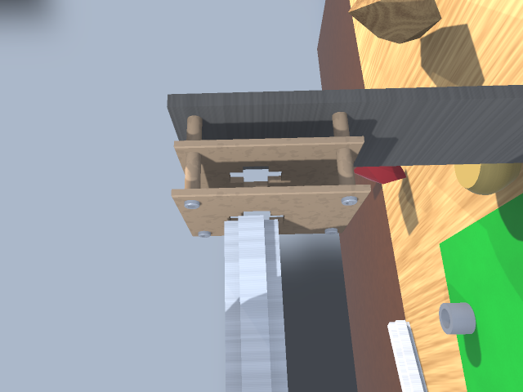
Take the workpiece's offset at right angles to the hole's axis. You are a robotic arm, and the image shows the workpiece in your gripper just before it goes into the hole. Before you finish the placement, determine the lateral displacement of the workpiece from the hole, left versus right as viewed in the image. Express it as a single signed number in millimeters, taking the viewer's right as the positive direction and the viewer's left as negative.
-2.1 mm
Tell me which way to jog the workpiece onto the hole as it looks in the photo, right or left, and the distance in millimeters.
Right, 2.1 millimeters
